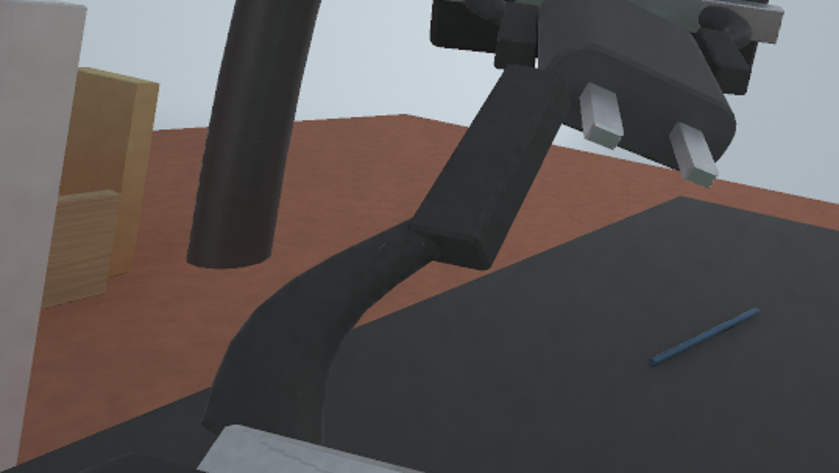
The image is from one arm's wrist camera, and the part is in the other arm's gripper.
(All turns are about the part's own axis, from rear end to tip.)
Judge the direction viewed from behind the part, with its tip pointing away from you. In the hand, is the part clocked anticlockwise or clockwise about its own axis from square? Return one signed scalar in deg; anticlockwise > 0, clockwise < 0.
20
